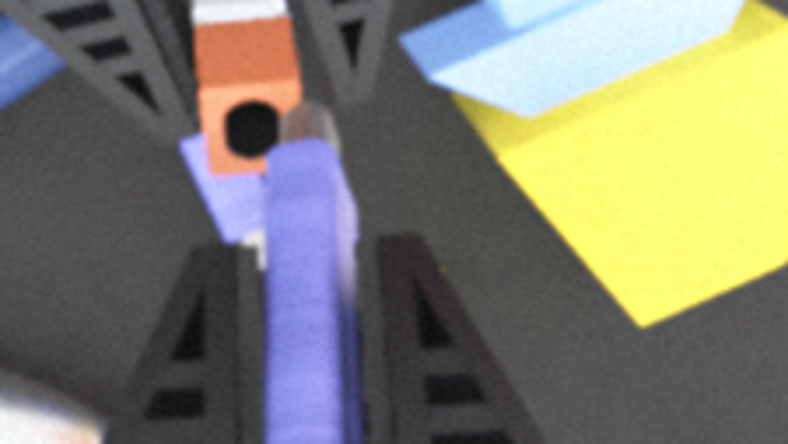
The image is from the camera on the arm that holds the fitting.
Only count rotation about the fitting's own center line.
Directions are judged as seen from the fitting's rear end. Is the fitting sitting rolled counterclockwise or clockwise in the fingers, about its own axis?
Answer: Counterclockwise
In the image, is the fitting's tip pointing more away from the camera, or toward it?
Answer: Away
